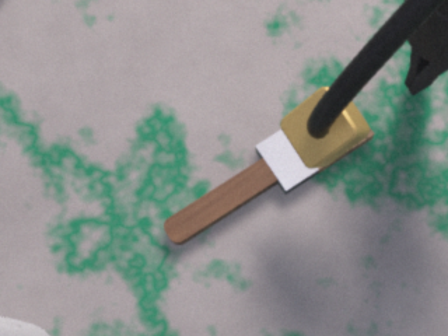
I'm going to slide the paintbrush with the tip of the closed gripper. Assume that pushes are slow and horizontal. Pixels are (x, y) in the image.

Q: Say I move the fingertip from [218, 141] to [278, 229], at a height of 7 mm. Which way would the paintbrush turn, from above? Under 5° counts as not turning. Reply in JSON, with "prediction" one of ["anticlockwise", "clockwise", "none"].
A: {"prediction": "anticlockwise"}
